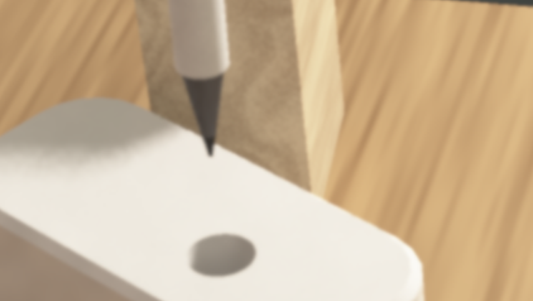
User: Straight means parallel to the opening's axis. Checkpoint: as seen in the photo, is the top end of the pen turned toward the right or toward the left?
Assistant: right
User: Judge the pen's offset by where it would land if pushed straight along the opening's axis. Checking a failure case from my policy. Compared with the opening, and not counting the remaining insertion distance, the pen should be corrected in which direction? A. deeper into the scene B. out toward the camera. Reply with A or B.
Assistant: B
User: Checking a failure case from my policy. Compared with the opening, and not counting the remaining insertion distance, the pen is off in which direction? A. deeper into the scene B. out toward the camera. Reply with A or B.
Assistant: A
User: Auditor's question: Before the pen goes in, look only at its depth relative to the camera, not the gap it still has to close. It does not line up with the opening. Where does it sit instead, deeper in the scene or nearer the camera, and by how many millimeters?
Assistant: Deeper in the scene, 2 mm
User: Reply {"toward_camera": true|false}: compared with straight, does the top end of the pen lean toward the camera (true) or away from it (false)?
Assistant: {"toward_camera": false}
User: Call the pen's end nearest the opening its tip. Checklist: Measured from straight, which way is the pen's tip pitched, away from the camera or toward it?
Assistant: The tip is pitched 2° toward the camera.
